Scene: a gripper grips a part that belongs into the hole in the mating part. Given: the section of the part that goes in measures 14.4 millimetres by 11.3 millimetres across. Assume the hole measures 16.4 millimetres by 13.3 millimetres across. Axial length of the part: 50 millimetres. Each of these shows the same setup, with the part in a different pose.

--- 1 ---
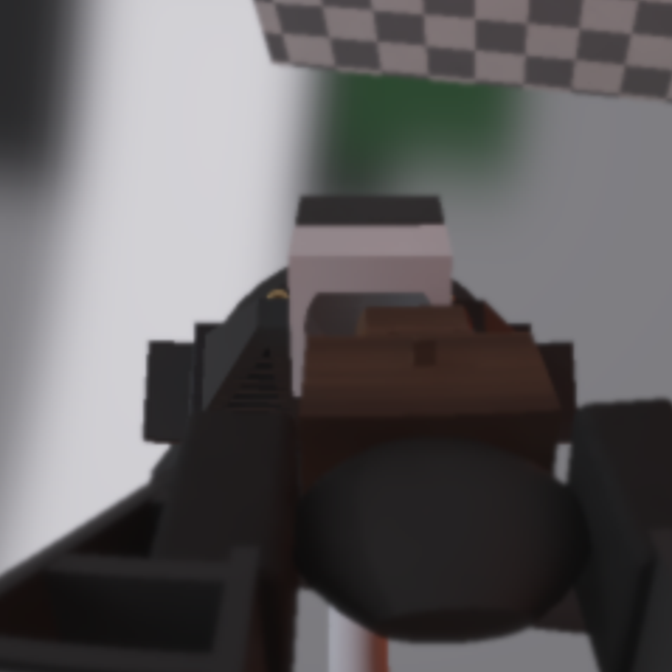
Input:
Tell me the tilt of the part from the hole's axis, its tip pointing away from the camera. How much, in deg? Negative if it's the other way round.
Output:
0

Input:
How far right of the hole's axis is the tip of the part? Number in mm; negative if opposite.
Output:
5.3
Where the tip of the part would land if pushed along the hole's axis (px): [413, 330]
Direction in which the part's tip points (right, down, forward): [-0.01, -0.25, 0.97]

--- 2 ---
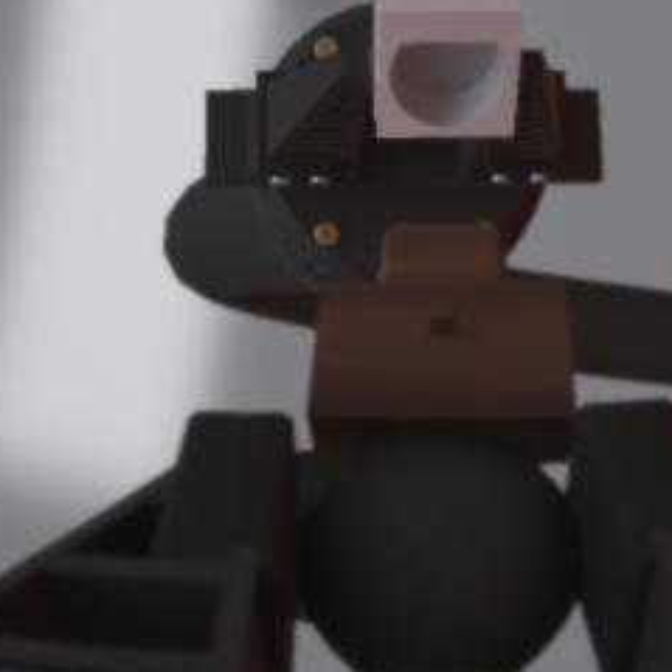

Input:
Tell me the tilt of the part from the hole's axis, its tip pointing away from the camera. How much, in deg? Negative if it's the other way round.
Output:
-9

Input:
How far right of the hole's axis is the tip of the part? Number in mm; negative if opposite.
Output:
-4.3
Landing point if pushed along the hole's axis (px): [424, 113]
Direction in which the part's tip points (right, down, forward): [0.06, -0.64, 0.77]

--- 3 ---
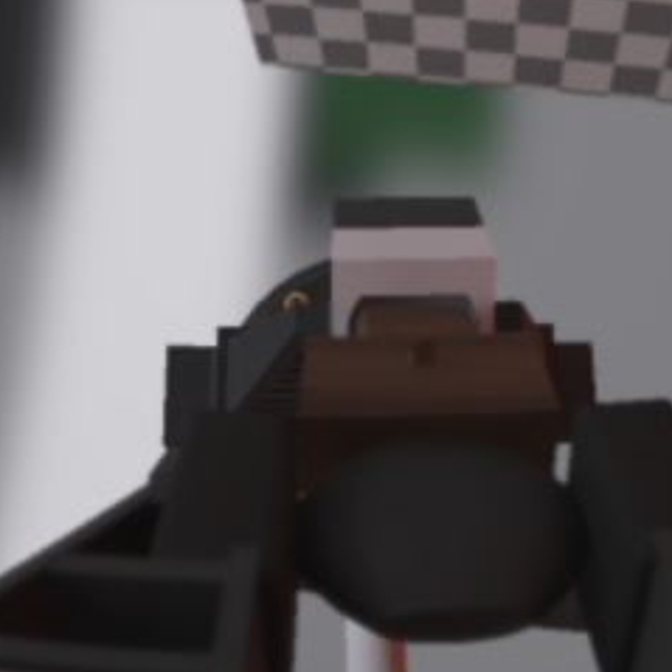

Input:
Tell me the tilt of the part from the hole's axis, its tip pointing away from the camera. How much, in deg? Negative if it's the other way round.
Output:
0

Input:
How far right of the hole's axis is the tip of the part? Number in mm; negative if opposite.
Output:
0.0
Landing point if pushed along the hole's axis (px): [413, 332]
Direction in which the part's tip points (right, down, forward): [-0.01, -0.25, 0.97]

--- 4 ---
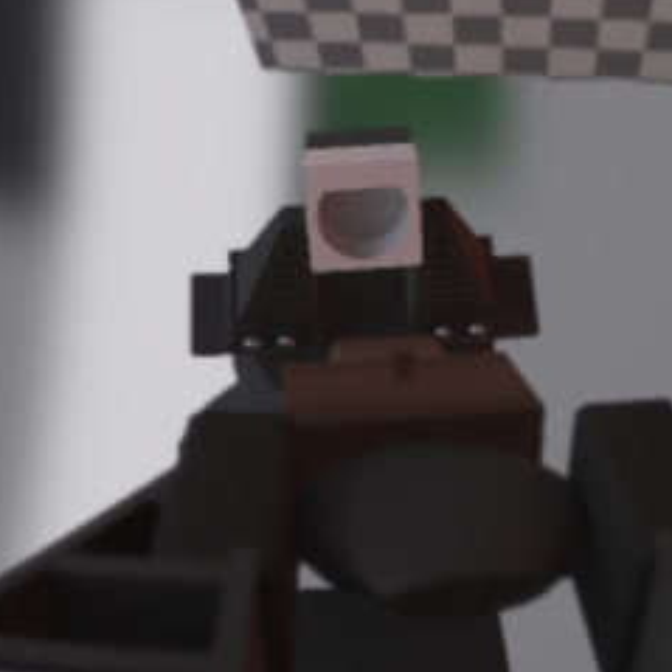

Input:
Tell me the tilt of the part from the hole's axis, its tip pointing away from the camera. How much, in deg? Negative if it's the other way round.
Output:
8

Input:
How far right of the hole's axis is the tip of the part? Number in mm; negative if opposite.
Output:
1.4
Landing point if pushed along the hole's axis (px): [372, 222]
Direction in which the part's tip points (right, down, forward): [-0.11, -0.10, 0.99]

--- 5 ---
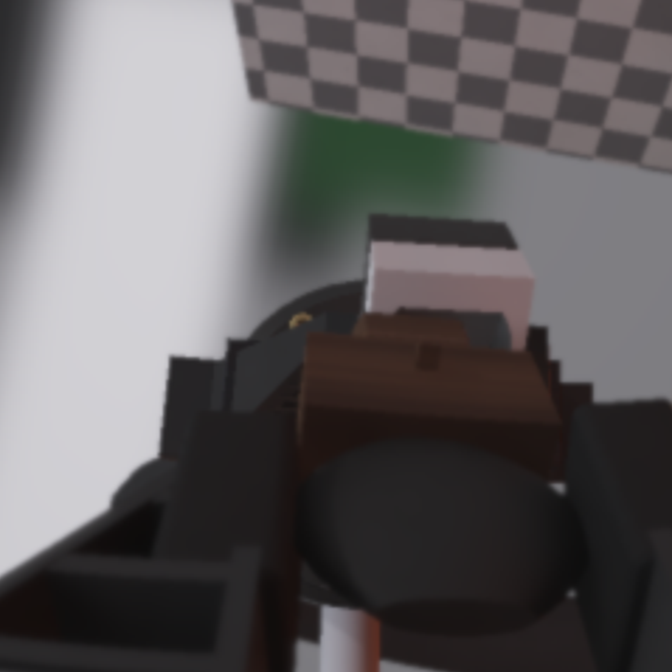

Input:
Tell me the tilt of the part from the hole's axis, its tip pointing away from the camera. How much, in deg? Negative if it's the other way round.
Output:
0

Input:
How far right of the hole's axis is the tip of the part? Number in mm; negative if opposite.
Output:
-4.6
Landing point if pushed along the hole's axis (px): [408, 343]
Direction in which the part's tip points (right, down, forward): [-0.03, -0.20, 0.98]

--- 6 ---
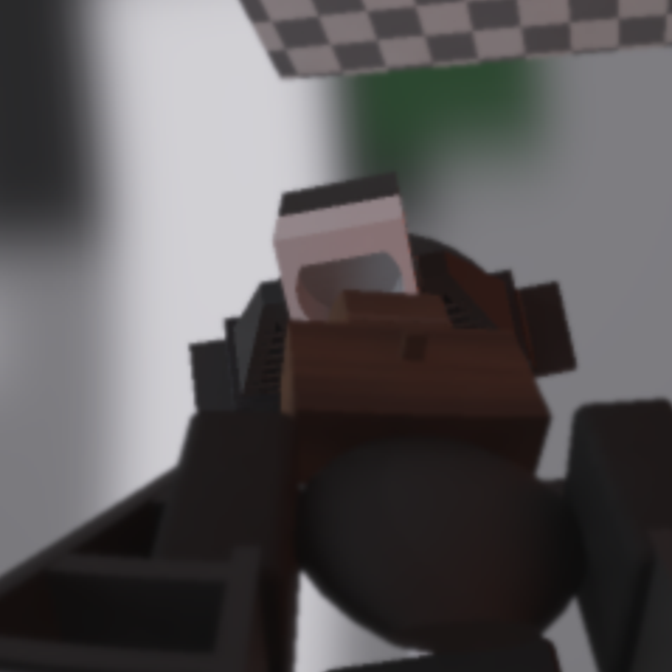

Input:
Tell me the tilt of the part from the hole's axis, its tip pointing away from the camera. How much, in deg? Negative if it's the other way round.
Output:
-4

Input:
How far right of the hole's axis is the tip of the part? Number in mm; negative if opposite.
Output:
4.7
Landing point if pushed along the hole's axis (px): [379, 237]
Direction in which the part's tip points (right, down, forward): [-0.10, -0.32, 0.94]

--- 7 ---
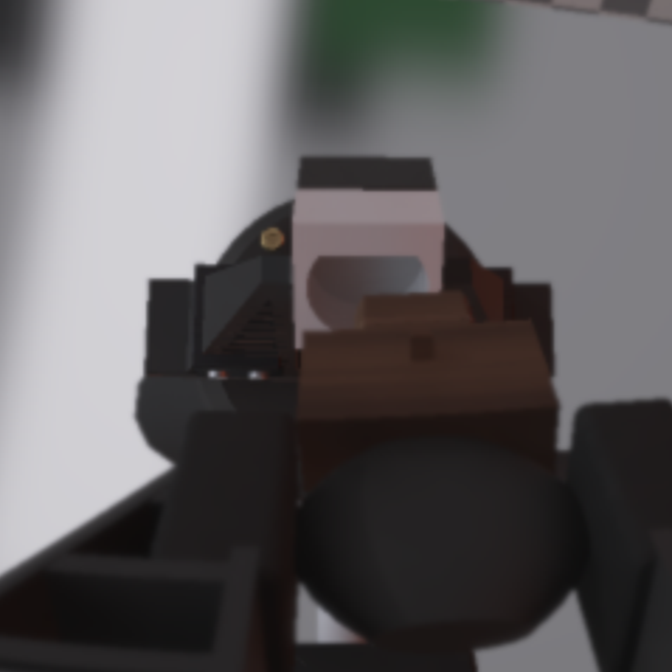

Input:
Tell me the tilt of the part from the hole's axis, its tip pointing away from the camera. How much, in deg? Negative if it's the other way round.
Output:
2

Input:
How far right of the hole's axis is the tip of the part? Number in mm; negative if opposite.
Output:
5.5
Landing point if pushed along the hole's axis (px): [407, 272]
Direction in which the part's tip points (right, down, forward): [-0.02, -0.31, 0.95]

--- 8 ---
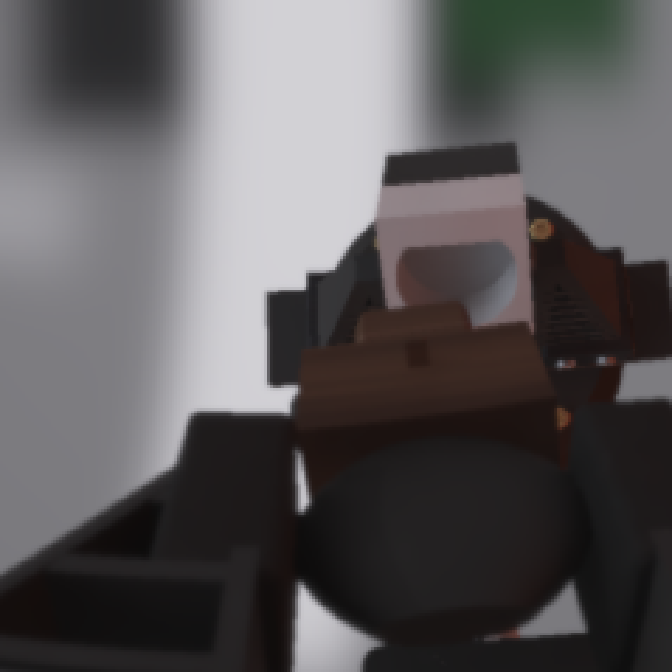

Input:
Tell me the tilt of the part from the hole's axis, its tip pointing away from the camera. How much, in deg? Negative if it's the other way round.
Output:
6

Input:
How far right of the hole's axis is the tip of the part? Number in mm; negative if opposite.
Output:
-5.1
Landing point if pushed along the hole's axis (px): [418, 282]
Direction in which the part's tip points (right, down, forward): [-0.01, -0.25, 0.97]
